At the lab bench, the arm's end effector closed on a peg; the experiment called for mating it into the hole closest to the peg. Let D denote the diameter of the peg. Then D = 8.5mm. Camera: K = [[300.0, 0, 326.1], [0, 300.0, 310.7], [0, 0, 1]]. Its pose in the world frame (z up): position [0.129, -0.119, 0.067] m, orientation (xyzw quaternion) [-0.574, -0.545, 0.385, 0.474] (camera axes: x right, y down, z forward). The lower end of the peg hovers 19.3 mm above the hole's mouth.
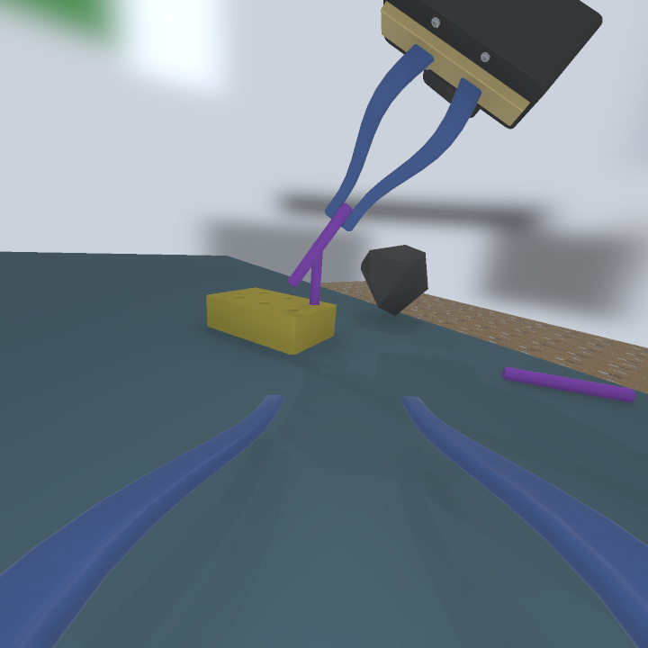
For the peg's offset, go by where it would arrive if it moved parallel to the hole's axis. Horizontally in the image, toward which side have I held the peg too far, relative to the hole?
The left.
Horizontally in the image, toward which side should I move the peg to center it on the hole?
The right.
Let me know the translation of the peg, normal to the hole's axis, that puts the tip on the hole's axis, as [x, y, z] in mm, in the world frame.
[0.4, 1.8, 0.0]
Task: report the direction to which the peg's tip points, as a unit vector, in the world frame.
[-0.09, -0.53, -0.84]
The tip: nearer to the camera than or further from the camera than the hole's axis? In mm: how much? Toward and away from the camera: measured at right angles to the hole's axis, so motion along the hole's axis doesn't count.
Can't tell exactly from this view: somewhere between 11.0 mm nearer and 2.0 mm further. A closer look or another angle would help.
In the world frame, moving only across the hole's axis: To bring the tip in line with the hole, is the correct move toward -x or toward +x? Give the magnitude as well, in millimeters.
Can't tell exactly from this view: somewhere between 9.0 mm -x and 4.0 mm +x. A closer look or another angle would help.
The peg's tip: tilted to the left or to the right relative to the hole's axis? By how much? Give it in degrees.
32° left
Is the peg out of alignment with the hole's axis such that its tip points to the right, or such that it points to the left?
Left
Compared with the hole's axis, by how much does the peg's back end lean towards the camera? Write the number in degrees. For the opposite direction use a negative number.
6
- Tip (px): (291, 284)
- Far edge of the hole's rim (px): (292, 308)
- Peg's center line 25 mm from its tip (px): (311, 257)
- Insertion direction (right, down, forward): [-0.07, 0.96, 0.25]
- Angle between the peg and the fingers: 0°
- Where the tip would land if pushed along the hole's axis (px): (290, 309)
